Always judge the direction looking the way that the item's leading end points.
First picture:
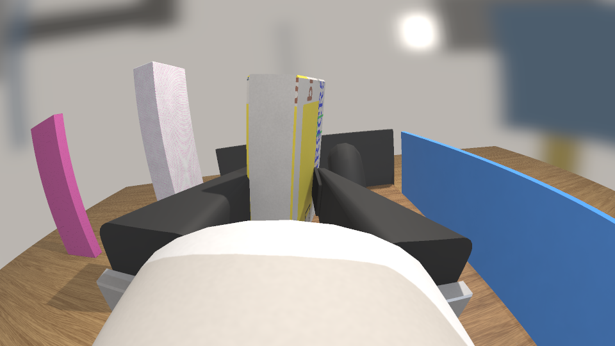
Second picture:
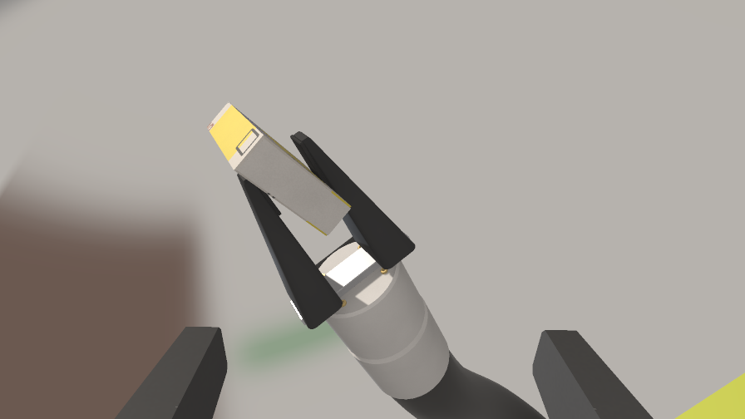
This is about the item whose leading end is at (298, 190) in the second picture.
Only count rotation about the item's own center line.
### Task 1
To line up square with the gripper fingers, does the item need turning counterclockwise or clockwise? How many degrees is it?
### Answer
counterclockwise, 17°
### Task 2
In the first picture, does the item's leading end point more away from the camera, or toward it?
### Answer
away
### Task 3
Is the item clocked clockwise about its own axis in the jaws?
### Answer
yes
